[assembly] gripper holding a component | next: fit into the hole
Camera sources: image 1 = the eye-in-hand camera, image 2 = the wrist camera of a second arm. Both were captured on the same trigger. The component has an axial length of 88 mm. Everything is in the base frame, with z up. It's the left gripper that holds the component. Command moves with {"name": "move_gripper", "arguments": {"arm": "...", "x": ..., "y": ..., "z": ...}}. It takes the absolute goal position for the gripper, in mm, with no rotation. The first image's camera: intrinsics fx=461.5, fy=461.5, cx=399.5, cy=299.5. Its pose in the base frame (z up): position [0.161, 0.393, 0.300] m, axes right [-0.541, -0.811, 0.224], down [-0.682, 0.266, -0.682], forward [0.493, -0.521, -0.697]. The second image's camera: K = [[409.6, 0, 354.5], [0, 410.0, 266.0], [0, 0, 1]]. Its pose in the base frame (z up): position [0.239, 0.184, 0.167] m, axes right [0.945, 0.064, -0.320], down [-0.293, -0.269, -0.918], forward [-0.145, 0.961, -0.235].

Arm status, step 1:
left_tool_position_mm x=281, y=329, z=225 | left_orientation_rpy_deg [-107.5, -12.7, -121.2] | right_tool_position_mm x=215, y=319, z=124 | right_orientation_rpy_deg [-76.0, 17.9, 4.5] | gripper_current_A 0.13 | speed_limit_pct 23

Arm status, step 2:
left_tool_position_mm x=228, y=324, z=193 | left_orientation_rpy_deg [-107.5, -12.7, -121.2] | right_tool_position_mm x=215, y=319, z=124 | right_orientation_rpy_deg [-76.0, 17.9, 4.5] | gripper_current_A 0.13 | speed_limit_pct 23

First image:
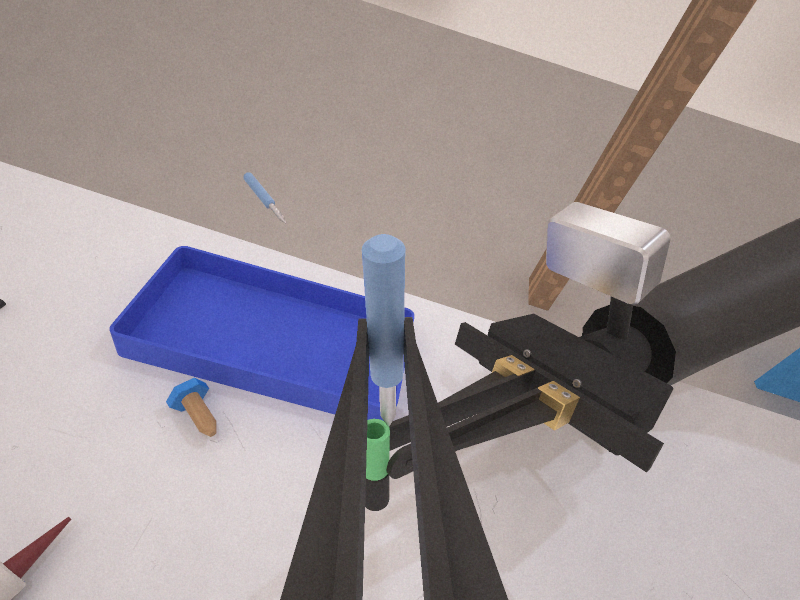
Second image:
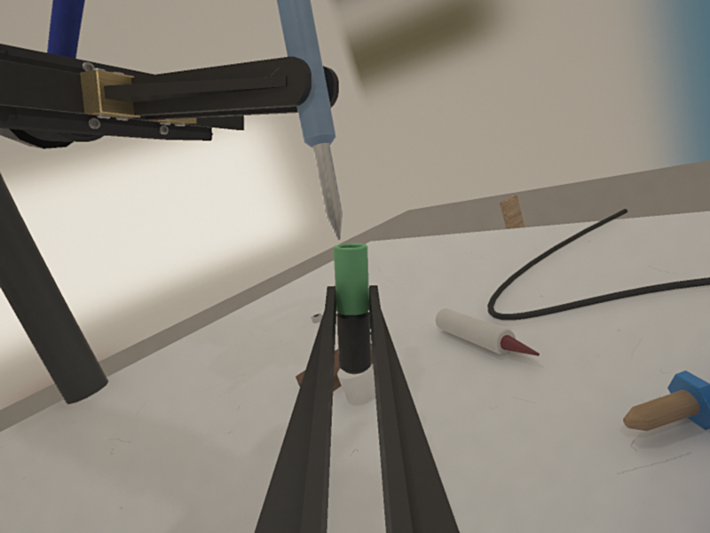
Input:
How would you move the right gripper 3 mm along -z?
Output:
{"name": "move_gripper", "arguments": {"arm": "right", "x": 215, "y": 319, "z": 121}}

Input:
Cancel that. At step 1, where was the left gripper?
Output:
x=281, y=329, z=225

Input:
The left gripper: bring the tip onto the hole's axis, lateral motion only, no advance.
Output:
{"name": "move_gripper", "arguments": {"arm": "left", "x": 231, "y": 328, "z": 192}}
